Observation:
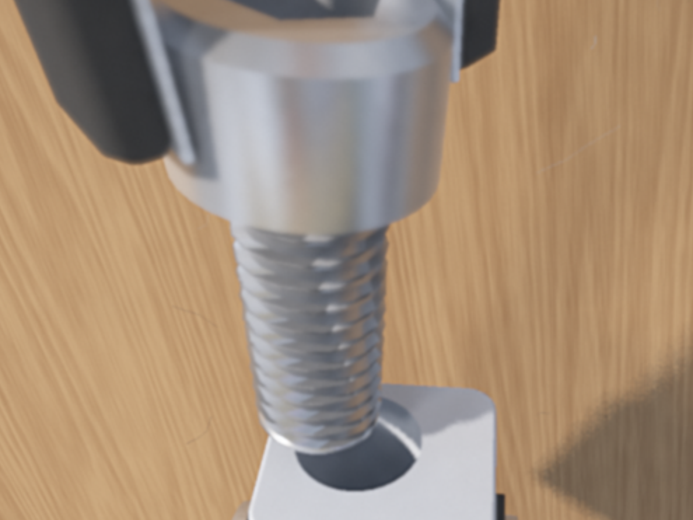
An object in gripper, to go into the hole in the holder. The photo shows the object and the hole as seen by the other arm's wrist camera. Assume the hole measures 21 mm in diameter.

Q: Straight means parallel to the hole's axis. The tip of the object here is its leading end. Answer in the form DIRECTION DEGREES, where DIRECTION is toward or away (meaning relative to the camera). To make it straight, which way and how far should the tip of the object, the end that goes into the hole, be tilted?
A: away 2
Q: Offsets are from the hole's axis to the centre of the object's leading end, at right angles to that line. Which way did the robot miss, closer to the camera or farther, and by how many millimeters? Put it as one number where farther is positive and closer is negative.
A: +4.9 mm
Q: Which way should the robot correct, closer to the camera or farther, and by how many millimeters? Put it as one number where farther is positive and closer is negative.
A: -4.9 mm
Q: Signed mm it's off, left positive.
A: 5.5 mm
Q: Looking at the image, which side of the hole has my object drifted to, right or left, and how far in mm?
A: Left, 5.5 mm
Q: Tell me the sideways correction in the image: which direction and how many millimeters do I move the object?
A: Right, 5.5 mm
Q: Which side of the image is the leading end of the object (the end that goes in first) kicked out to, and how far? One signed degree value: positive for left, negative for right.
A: 5°
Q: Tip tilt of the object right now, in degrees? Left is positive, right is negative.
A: +5°
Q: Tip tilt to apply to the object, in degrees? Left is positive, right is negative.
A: -5°
